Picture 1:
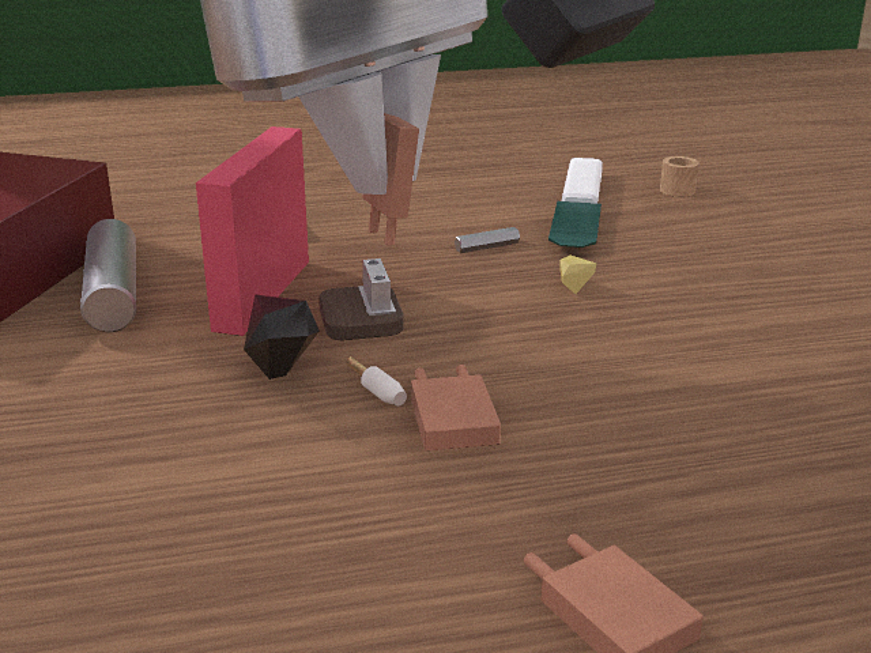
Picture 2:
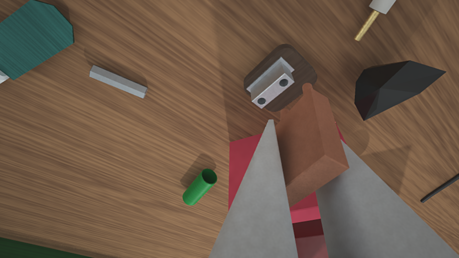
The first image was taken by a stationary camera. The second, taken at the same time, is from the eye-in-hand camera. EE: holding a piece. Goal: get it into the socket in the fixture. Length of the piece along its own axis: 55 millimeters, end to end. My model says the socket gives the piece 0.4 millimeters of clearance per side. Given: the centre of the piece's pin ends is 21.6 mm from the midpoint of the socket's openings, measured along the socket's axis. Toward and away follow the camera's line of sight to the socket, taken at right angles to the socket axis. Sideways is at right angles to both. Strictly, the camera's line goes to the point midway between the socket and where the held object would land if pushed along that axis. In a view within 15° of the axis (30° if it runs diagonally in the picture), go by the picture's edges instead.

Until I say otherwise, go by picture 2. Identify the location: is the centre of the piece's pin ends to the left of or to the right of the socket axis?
right
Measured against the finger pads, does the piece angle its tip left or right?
right
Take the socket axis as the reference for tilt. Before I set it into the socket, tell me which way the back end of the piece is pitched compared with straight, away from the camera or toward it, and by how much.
Toward the camera by 6°
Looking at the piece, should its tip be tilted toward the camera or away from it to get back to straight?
toward
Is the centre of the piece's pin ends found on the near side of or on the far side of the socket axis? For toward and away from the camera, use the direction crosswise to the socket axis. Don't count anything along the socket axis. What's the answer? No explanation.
near side
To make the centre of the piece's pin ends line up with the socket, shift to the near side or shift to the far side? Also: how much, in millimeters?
7 mm to the far side
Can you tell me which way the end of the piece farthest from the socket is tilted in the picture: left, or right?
Left
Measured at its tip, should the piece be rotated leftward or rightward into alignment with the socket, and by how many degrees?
Leftward, 7°
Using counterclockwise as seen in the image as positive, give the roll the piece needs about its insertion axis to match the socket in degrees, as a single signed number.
-14
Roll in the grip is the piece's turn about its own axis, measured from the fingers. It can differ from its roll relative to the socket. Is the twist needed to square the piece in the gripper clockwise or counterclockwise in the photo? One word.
counterclockwise
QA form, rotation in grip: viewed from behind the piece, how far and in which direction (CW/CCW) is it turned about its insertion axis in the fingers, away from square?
28° CW
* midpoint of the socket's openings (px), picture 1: x=376, y=269
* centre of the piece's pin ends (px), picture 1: x=381, y=238
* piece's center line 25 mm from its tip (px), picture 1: x=387, y=185
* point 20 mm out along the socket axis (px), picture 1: x=375, y=231
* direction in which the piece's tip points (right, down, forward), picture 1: [-0.13, 0.92, 0.36]
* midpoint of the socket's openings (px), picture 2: x=272, y=92
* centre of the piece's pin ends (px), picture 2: x=295, y=99
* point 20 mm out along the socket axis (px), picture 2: x=276, y=112
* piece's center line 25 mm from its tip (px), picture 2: x=298, y=129
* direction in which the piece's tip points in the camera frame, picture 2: [0.16, -0.63, 0.76]
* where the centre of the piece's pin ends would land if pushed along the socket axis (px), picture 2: x=288, y=78
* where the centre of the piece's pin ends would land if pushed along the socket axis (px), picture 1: x=381, y=280
